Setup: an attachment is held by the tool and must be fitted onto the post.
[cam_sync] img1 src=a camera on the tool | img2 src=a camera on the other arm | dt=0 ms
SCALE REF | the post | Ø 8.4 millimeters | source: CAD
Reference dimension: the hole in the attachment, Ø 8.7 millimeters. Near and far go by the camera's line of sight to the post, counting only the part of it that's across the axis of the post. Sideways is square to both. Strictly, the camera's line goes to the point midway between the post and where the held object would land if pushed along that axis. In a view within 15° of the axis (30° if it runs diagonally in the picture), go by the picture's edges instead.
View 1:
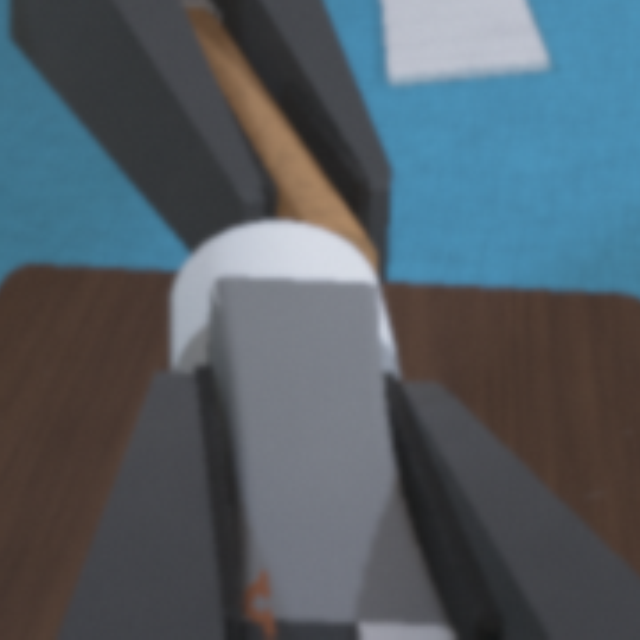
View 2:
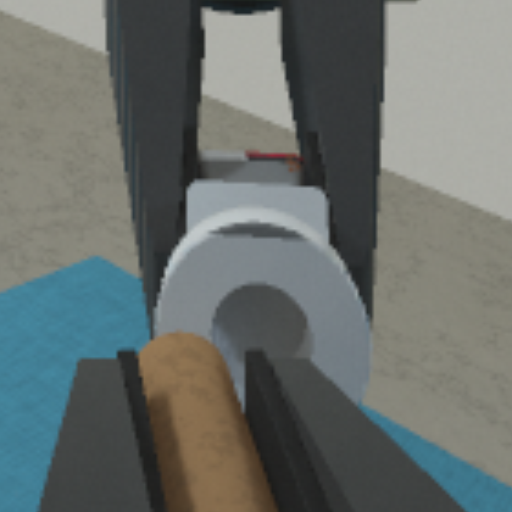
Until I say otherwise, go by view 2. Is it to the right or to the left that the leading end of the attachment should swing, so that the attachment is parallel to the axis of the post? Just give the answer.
Right
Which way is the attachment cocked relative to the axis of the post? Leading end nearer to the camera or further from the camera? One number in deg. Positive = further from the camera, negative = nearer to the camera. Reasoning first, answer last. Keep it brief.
Leading end at [261, 337]
30 mm back along its center line: [254, 261]
If it were straight, that would be at [203, 200]
The difference has a component of 69.1 px further from the camera
At about 8.67 px/mm, that's 69.1 / 8.67 = 8.0 mm
Its rear end leans asin(8.0 / 30) = 15° that way, so its leading end points nearer to the camera
Answer: -15
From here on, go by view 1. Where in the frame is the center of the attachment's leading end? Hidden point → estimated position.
[275, 301]
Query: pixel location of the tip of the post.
[336, 270]
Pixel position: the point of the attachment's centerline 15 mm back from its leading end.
[295, 464]
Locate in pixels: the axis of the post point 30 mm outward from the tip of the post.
[500, 542]
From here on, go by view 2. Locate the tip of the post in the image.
[179, 383]
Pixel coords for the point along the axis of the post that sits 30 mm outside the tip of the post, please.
[140, 228]
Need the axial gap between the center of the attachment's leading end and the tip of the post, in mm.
4.9
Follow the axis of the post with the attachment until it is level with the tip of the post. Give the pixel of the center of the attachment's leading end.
[274, 369]
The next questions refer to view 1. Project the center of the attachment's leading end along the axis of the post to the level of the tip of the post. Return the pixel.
[259, 268]
